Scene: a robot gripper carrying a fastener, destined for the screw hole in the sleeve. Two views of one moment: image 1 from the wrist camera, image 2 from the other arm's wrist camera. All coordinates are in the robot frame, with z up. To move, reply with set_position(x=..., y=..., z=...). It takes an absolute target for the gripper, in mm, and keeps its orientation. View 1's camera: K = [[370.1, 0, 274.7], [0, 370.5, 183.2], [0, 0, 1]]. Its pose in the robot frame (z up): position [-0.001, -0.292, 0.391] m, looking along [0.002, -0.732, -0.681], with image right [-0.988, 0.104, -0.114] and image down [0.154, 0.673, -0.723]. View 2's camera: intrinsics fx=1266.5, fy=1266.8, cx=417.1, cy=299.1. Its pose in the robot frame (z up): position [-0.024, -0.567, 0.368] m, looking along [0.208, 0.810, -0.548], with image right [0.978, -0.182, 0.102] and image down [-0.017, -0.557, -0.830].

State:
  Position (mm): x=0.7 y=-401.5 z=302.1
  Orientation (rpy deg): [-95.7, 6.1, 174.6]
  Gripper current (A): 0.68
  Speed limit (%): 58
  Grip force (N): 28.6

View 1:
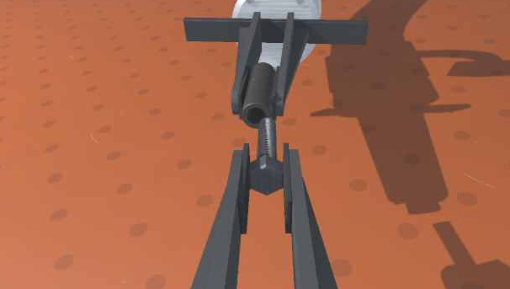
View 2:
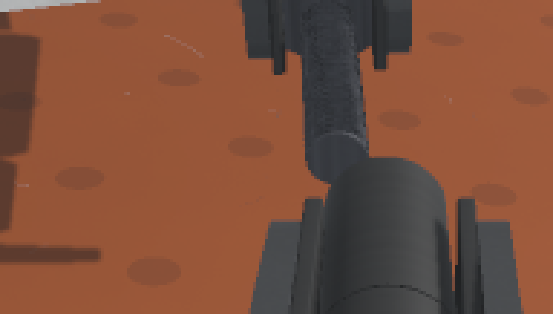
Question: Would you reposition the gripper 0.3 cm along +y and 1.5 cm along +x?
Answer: set_position(x=15.7, y=-398.5, z=302.1)

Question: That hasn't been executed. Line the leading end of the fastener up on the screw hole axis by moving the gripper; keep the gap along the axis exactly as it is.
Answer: set_position(x=6.4, y=-402.3, z=301.5)
